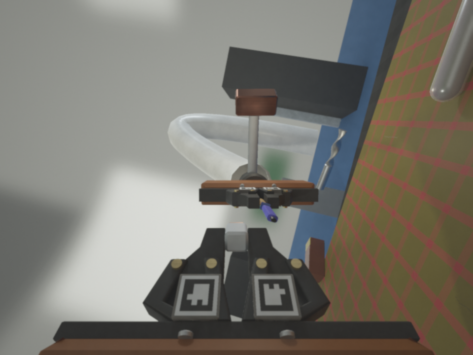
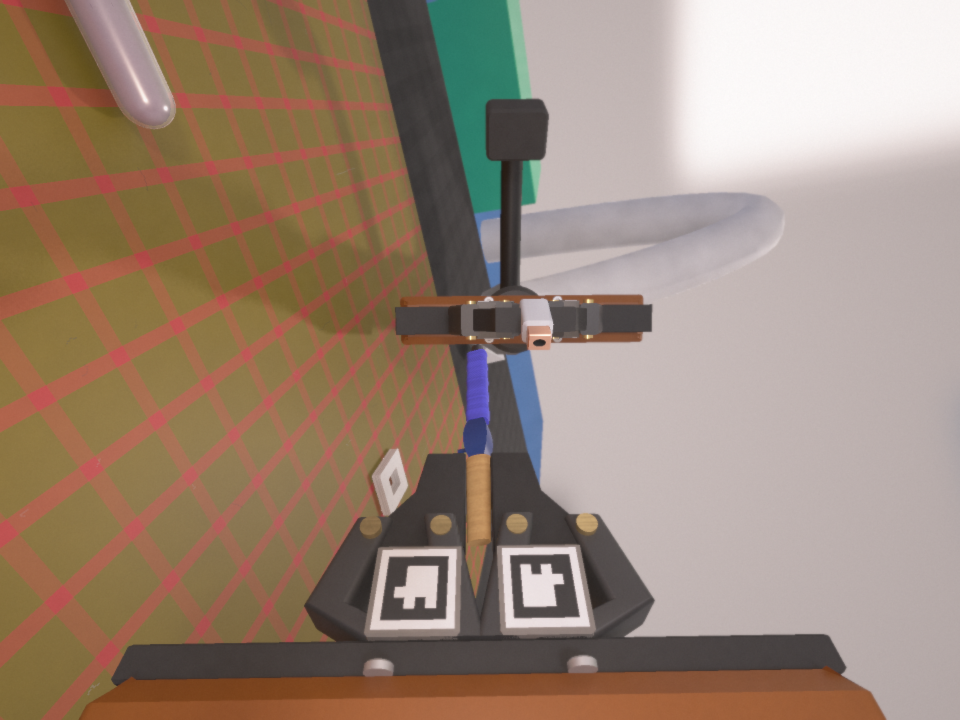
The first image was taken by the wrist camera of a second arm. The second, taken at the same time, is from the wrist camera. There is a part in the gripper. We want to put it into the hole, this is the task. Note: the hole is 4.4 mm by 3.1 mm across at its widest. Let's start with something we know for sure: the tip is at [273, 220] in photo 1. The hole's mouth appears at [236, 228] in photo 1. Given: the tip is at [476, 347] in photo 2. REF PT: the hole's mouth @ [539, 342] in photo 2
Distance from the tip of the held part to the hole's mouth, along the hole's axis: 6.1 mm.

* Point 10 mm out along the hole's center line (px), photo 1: [236, 223]
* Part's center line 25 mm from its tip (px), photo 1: [268, 211]
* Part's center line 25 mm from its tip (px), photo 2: [477, 395]
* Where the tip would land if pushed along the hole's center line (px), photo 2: [476, 336]
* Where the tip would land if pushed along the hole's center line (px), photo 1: [275, 223]
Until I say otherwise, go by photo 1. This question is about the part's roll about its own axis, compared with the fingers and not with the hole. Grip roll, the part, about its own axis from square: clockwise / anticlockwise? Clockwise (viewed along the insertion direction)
Anticlockwise
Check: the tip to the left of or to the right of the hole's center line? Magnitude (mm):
Right, 23.0 mm
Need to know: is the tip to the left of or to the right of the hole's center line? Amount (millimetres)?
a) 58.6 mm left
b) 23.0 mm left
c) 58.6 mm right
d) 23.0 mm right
d
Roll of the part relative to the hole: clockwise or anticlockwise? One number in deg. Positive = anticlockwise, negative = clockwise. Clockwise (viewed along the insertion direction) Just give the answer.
17
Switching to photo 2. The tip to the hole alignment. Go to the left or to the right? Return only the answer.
Right
